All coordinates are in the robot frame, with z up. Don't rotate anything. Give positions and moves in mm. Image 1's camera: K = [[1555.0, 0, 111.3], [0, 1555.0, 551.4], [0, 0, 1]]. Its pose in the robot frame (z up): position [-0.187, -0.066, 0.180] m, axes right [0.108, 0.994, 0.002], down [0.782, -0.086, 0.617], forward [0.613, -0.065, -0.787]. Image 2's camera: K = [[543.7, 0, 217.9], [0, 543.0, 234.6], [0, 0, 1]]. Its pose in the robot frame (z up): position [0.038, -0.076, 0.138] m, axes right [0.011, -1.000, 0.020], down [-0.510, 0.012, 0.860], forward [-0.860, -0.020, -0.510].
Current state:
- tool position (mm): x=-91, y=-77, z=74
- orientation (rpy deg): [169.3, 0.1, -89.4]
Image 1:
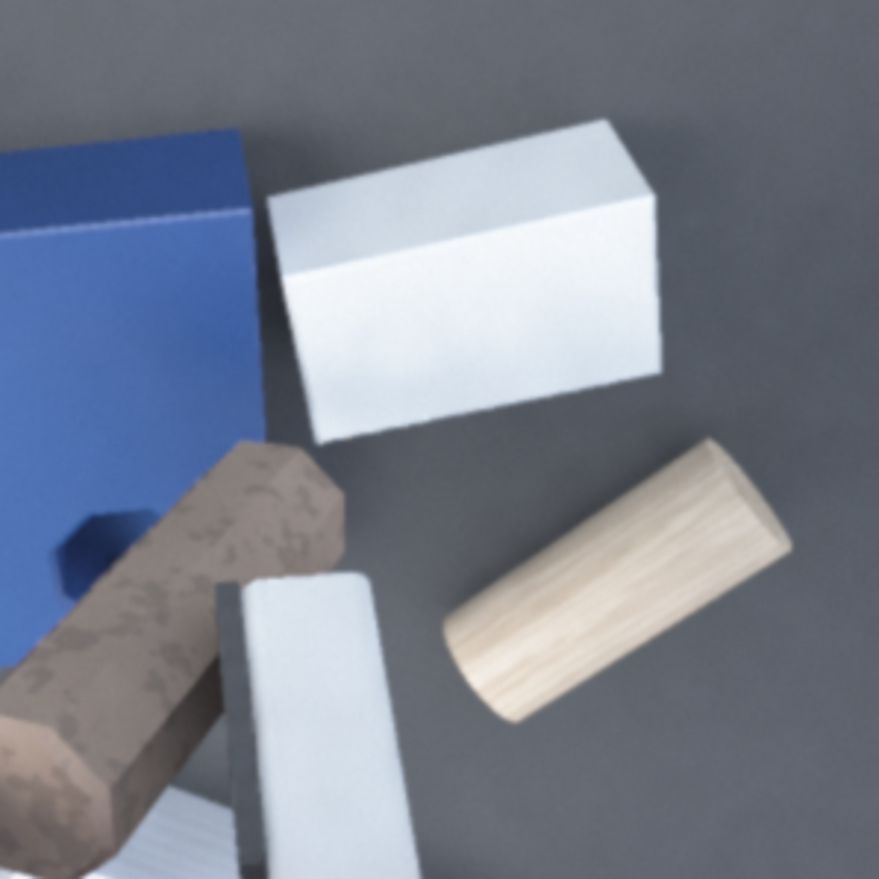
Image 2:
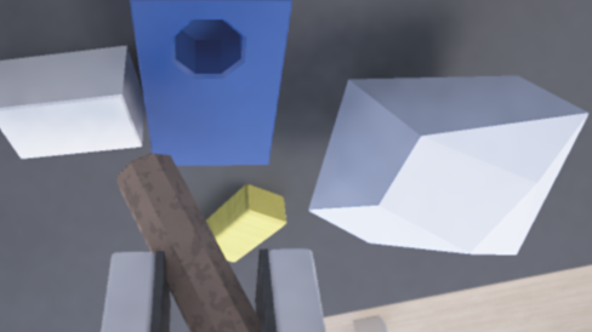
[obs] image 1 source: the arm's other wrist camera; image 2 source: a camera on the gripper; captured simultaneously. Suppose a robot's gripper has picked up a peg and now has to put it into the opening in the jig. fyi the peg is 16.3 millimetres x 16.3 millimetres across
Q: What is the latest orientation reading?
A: [169.3, 0.1, -89.4]
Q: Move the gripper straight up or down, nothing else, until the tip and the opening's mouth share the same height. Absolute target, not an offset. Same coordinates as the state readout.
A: x=-91, y=-77, z=53
